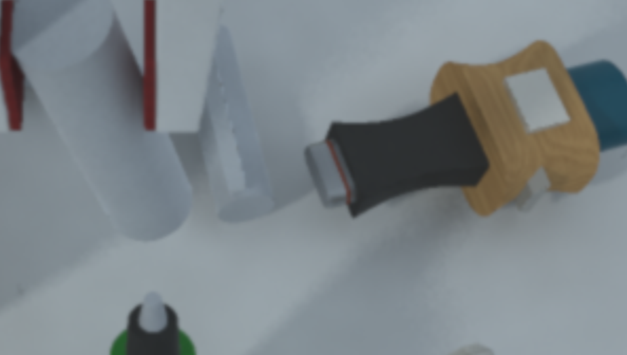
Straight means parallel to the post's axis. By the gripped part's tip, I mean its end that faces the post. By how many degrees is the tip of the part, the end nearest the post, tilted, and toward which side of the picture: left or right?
14° to the right

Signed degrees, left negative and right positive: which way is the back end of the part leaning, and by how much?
-14°

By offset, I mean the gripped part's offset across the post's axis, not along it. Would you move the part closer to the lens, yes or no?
No

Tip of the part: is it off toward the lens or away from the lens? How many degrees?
Away from the lens, 16°

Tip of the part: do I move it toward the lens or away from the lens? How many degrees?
Toward the lens, 16°

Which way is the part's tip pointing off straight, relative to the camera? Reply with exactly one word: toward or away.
away
